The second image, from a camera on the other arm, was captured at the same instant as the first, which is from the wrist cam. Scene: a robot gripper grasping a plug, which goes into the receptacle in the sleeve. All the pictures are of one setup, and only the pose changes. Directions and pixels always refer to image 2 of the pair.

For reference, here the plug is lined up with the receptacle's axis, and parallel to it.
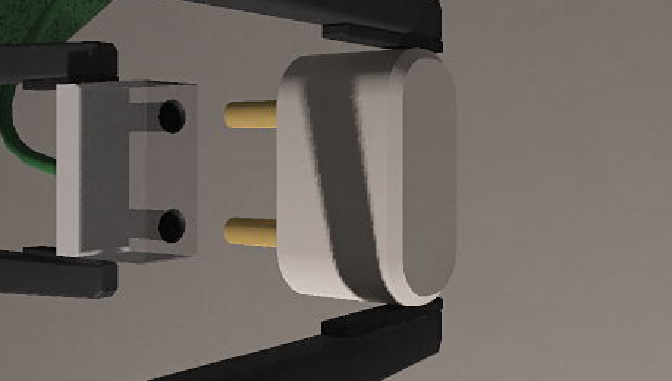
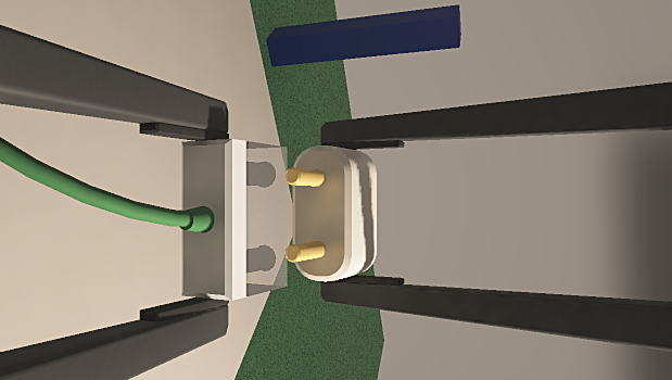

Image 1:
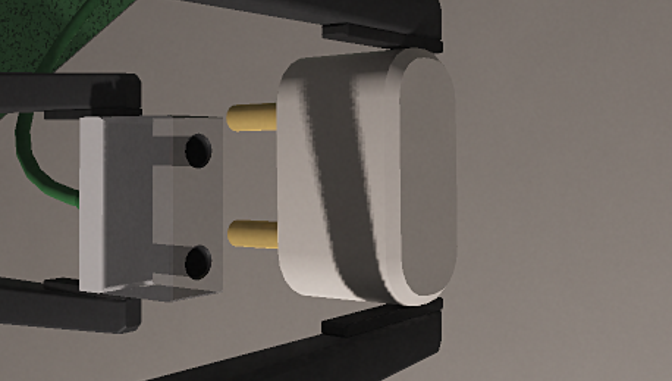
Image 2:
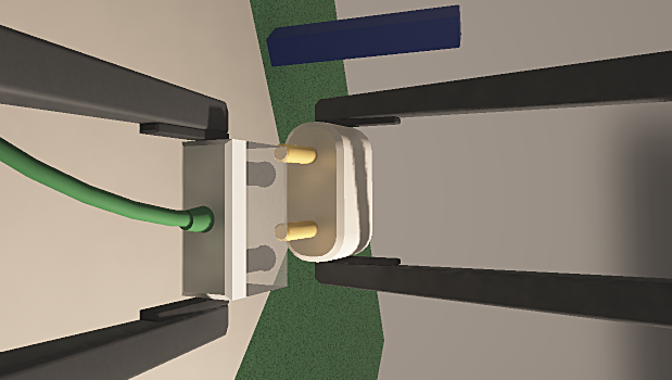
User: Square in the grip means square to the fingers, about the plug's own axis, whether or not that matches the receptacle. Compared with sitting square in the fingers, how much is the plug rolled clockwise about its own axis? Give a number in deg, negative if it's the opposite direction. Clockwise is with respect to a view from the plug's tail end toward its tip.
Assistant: 0.0
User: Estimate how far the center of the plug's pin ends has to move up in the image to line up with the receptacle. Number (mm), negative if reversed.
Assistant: -5.5
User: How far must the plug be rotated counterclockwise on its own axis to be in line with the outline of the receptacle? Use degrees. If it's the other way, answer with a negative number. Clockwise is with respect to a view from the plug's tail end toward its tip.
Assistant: 0.0
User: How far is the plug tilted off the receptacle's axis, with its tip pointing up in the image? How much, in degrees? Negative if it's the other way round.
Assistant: -0.8
